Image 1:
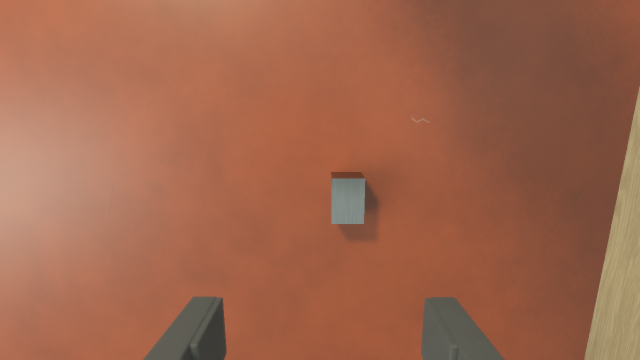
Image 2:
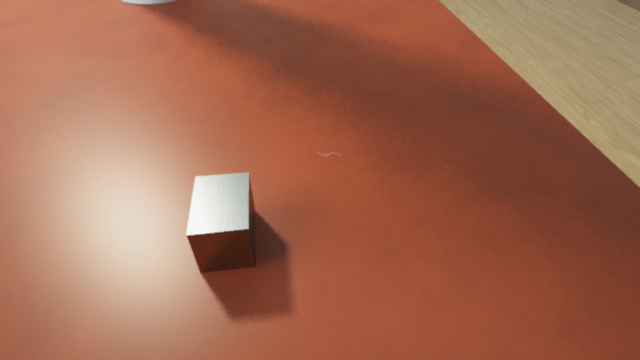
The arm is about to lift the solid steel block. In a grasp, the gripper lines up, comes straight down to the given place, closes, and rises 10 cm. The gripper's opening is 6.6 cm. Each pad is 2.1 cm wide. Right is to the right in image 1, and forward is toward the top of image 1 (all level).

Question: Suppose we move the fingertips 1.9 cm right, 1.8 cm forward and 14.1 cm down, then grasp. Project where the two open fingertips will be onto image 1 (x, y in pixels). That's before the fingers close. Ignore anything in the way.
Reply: (304, 181) and (394, 181)

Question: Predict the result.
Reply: It's held firmly, and lifts cleanly.

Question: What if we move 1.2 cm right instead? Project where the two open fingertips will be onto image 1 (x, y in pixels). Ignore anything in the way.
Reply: (262, 325) and (459, 326)

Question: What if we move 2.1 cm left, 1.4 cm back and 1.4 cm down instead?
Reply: (183, 333) and (354, 334)
